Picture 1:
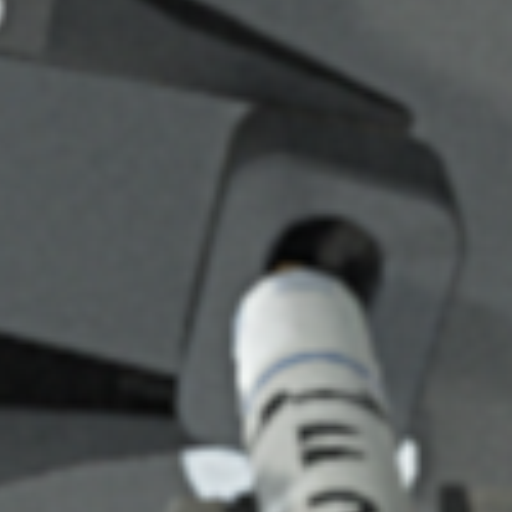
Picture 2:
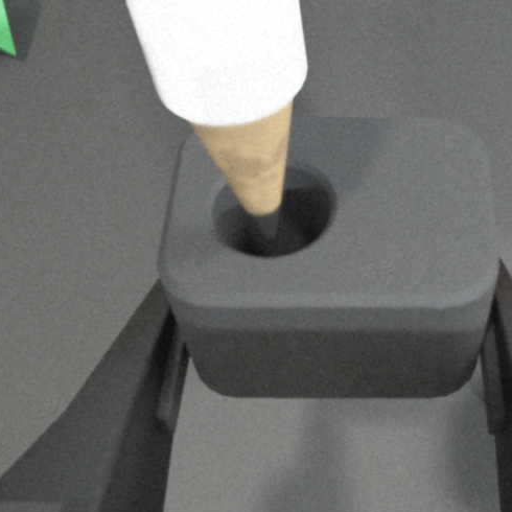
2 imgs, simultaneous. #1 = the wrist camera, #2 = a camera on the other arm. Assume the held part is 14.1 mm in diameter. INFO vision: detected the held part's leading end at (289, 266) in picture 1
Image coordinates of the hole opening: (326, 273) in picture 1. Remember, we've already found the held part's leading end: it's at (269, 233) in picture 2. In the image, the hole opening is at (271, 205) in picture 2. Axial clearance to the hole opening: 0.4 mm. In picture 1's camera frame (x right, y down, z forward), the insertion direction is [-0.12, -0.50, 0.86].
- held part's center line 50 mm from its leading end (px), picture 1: (317, 423)
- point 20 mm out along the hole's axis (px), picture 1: (332, 334)
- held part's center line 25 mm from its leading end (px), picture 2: (228, 60)
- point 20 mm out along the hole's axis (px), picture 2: (250, 76)
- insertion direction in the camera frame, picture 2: [-0.01, 0.55, 0.84]
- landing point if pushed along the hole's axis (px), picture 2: (270, 236)
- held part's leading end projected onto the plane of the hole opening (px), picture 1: (288, 265)

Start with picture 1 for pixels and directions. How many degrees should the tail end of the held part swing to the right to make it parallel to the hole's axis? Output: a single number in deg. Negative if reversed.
-2

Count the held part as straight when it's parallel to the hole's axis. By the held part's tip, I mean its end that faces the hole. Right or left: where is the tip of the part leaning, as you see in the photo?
left

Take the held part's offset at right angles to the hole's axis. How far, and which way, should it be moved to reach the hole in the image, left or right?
4.5 mm right

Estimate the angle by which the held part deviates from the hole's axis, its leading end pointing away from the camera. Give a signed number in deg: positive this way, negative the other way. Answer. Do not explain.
2

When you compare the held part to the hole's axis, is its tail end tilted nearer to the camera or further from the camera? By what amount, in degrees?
nearer, 2°

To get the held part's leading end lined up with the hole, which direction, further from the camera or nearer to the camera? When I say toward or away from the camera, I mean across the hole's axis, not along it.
further
